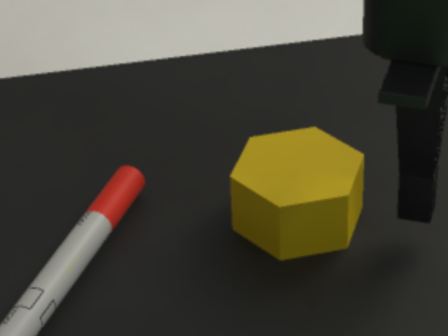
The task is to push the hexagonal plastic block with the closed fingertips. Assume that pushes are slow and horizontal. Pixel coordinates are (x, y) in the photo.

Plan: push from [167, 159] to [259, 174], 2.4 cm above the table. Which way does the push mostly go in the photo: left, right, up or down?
right

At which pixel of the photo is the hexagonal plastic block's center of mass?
[298, 192]

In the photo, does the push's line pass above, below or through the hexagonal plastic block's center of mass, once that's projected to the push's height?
Through it

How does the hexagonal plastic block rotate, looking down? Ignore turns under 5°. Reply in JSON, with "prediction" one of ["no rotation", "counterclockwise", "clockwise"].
{"prediction": "no rotation"}
